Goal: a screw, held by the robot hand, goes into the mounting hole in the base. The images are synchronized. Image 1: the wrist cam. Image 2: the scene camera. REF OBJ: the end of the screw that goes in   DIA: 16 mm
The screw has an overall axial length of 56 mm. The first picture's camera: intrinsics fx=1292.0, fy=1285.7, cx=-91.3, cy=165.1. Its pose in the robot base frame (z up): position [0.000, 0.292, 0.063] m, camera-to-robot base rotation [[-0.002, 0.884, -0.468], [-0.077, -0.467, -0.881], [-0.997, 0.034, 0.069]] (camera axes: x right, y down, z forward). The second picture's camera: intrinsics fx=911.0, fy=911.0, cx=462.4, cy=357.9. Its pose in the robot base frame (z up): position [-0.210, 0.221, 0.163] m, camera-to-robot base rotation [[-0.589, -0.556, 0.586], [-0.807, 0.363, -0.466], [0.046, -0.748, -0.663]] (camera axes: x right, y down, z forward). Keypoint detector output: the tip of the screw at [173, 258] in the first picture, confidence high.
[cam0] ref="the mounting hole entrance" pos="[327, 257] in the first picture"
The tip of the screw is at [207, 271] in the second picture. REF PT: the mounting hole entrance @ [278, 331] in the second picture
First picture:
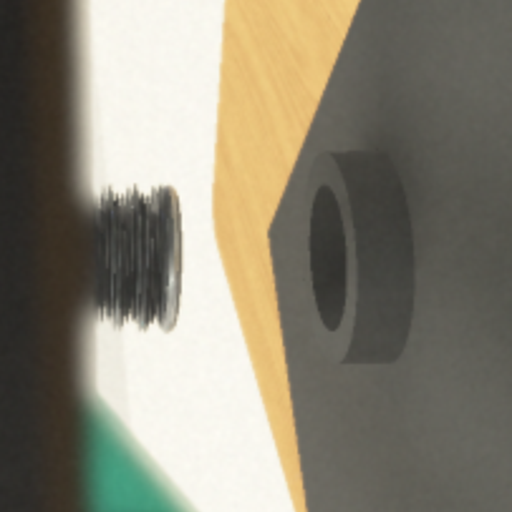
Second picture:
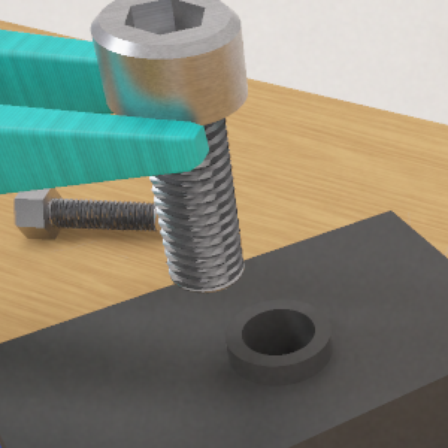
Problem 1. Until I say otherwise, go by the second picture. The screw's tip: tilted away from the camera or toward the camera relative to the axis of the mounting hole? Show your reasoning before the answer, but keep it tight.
If it were straight, the screw would be seen about 55° from end-on
It's seen about 51° from end-on
Its rear end leans 55 - 51 = 4° toward the camera, so its tip points away from the camera
Answer: away
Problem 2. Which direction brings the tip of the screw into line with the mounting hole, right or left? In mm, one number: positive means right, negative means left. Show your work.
Tip at [207, 271], mounting hole at [278, 331]
Gap along the axis ≈ 18.8 mm
Pushed straight in, it lands at [219, 338]
Its miss has a component of 60.0 px left
Scale that way ≈ 4.51 px/mm
Offset = 60.0 / 4.51 = 13.3 mm
Answer: 13.3
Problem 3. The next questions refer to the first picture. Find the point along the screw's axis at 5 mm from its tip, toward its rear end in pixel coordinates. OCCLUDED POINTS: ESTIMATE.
[124, 257]
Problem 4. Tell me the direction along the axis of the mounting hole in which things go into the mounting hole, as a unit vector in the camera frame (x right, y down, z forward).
[1.00, -0.03, -0.07]
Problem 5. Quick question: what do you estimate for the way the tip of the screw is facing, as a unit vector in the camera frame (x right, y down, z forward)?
[1.00, 0.02, -0.08]
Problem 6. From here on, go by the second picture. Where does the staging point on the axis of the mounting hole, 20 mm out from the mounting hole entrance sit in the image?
[270, 260]
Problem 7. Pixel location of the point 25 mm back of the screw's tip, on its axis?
[190, 170]
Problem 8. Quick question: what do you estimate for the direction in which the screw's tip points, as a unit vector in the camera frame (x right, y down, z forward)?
[-0.07, 0.71, 0.70]
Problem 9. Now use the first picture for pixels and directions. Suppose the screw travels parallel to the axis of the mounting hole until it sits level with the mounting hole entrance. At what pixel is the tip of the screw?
[359, 253]
